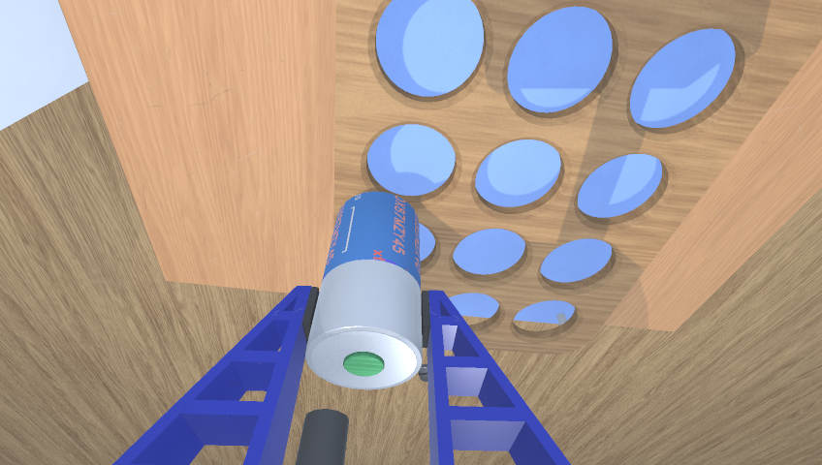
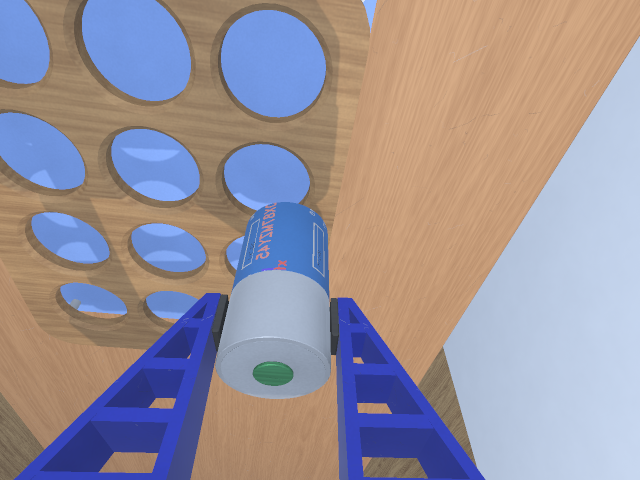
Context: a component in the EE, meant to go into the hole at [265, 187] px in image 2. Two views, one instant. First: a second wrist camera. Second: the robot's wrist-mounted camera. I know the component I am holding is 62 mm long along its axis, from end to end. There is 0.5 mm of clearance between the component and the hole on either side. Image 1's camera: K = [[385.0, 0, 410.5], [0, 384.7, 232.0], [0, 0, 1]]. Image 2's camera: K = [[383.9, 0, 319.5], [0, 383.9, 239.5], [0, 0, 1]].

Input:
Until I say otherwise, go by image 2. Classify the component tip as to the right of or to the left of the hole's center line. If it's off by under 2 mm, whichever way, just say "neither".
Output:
right
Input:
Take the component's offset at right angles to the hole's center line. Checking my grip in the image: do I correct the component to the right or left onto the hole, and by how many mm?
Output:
Left, 11.0 mm
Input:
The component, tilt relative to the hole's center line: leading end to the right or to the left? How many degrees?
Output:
0°
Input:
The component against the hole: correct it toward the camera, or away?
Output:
toward the camera
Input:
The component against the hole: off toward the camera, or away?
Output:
away
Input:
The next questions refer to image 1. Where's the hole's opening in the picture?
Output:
(398, 250)
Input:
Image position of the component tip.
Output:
(378, 224)
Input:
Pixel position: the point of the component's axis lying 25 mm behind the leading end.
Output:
(373, 269)
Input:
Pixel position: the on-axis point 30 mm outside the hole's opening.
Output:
(396, 304)
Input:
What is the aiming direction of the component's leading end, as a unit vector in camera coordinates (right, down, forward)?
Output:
[0.00, -0.65, 0.76]
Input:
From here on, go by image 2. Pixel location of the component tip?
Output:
(287, 234)
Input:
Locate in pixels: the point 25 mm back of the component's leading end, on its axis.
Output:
(282, 279)
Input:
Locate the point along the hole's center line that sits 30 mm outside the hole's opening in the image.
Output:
(255, 238)
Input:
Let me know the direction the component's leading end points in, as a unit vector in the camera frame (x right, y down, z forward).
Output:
[0.00, -0.65, 0.76]
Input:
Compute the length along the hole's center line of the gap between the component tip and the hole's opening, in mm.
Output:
5.2
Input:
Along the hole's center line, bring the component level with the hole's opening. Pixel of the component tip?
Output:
(288, 226)
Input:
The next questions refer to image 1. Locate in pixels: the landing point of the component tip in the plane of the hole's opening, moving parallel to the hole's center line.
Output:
(378, 216)
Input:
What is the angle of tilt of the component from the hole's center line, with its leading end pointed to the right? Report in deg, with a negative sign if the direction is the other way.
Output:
0
